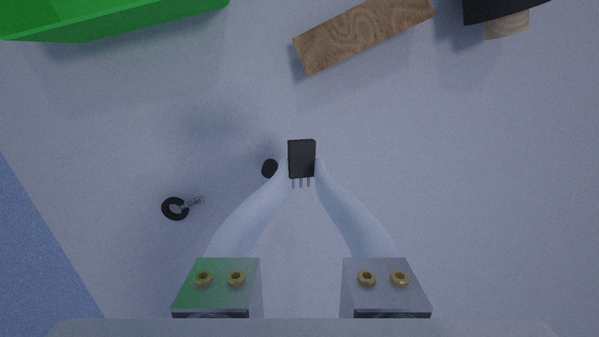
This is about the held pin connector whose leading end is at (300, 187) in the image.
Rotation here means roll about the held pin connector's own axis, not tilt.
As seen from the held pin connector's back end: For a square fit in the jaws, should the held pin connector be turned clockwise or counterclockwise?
clockwise

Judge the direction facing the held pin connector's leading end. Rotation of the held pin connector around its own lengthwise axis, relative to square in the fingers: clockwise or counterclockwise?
clockwise

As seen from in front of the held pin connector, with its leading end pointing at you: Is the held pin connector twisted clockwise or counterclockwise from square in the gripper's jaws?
clockwise

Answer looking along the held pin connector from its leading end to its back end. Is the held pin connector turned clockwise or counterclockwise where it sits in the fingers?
clockwise
